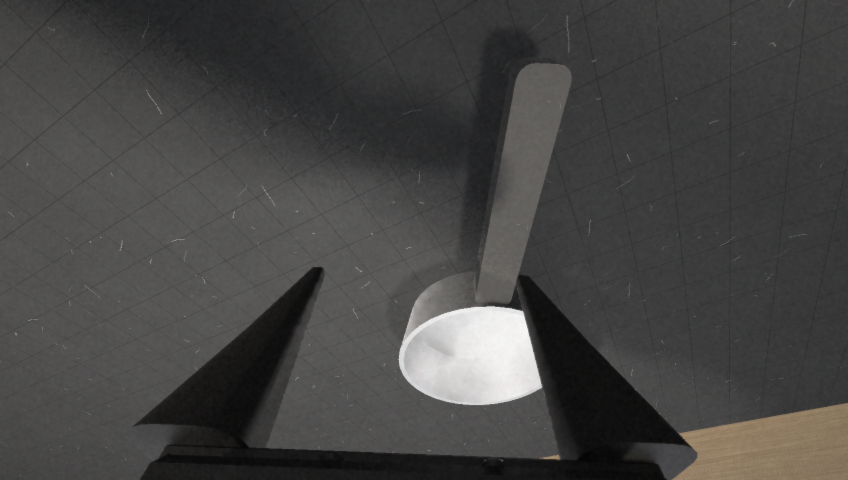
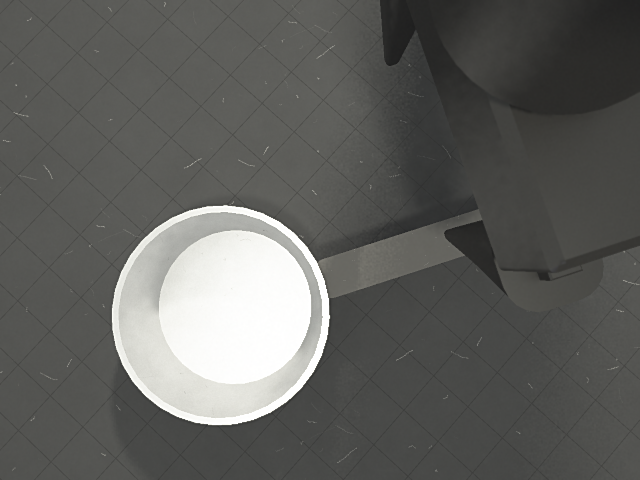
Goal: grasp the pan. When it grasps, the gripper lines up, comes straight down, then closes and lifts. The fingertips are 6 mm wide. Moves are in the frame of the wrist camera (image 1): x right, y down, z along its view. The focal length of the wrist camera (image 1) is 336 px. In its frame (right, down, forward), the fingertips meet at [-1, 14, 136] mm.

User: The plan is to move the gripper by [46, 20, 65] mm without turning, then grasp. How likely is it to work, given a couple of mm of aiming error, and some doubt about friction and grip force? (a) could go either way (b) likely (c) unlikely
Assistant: c

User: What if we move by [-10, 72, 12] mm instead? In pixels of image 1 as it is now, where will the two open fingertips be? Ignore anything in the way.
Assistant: [308, 432] and [485, 439]

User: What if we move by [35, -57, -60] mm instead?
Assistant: [401, 44] and [743, 59]

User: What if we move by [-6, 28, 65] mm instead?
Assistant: [346, 307] and [476, 313]
